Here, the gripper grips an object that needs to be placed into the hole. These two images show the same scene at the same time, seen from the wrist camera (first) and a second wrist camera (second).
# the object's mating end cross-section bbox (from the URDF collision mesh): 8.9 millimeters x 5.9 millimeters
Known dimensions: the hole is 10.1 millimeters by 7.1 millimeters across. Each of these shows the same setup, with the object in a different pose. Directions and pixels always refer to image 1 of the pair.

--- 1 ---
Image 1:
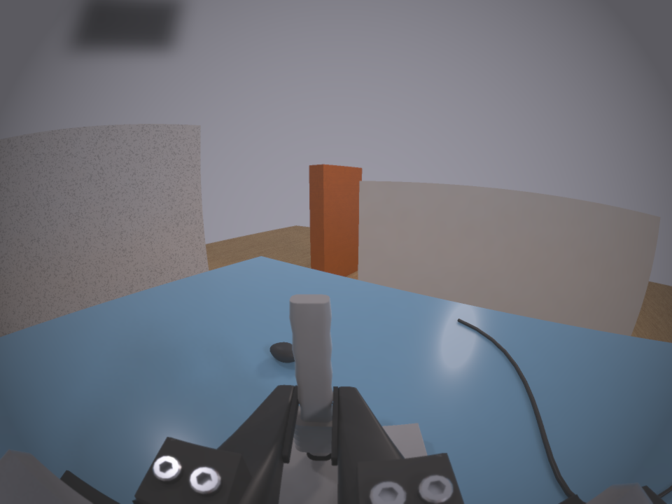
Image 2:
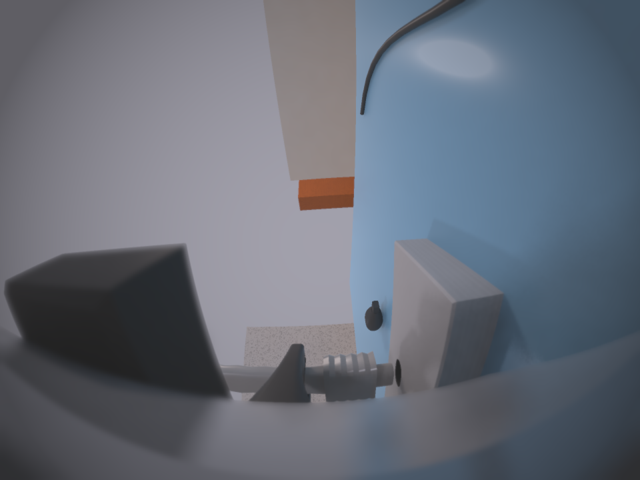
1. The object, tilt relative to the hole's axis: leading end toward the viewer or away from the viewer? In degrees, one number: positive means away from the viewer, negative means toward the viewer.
0
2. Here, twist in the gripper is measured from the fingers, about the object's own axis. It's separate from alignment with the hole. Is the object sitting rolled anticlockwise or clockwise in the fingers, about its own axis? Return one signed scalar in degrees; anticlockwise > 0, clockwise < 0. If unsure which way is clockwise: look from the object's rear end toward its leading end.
0
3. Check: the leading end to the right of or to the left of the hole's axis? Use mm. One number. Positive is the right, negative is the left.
0.0
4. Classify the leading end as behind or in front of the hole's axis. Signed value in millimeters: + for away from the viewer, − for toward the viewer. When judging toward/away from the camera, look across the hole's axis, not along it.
0.0
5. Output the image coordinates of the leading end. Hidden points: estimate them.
[319, 450]
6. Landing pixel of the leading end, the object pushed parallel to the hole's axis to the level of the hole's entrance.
[320, 453]
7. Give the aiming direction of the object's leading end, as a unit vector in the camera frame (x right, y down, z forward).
[0.00, 0.97, 0.26]
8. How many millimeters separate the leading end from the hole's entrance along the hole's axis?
2.2 mm

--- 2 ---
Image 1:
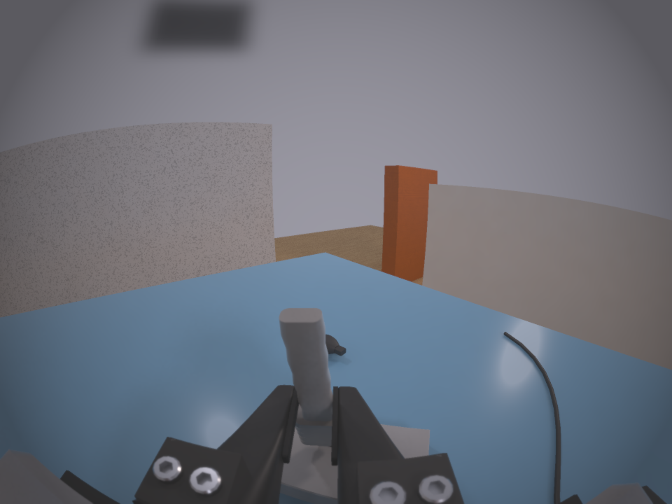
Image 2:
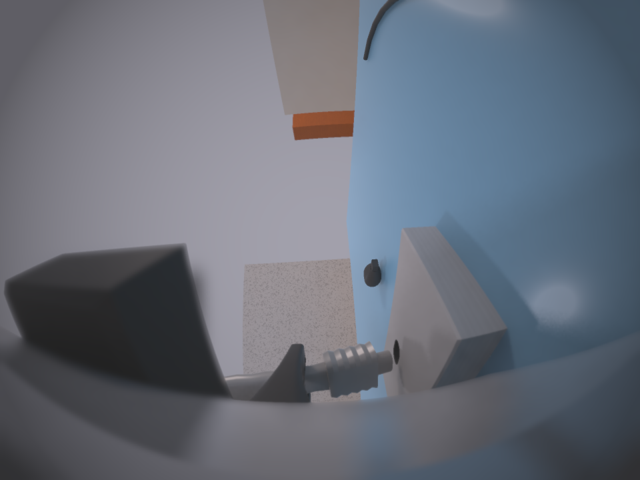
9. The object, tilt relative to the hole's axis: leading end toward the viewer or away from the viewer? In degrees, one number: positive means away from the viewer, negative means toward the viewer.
10
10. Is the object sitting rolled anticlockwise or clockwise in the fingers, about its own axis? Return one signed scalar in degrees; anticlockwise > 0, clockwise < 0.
-1
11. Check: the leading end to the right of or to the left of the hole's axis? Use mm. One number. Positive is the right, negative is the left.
-1.2
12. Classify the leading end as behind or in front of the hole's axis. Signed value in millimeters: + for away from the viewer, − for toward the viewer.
-2.9
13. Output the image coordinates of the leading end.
[324, 440]
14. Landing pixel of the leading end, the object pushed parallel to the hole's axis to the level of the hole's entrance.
[324, 444]
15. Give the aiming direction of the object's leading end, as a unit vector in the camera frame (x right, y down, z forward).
[0.05, 0.90, 0.42]
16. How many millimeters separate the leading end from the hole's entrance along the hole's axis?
3.1 mm
